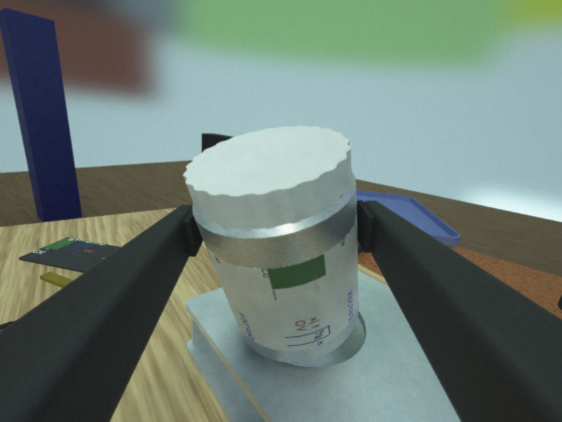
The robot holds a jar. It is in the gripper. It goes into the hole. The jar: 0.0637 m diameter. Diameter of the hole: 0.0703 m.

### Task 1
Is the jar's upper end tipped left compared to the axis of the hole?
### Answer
Yes
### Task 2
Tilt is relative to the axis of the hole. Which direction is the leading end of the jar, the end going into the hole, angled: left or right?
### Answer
right
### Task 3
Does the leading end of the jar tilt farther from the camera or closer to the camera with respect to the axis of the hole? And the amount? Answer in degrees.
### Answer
Farther, 17°
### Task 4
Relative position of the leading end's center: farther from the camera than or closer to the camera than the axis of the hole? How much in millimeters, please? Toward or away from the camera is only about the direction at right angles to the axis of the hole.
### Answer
Closer, 8.4 mm
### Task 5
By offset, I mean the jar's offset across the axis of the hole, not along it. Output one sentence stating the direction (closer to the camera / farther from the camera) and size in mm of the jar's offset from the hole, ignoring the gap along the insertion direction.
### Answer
The jar is 8.4 mm closer to the camera.
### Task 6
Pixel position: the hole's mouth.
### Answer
(303,315)
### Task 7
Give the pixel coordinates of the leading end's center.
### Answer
(296,304)
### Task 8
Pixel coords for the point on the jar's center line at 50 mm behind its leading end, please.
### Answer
(281,230)
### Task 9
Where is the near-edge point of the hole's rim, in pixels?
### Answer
(297,365)
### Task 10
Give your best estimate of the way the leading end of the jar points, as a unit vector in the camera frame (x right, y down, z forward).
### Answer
[0.16, 0.83, 0.54]
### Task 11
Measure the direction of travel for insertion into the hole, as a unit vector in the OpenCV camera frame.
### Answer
[-0.09, 0.95, 0.31]
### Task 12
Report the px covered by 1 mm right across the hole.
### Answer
1.8
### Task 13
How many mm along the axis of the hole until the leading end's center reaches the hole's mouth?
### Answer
12.7 mm
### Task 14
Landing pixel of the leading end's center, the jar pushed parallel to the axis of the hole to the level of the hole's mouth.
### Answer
(294,324)
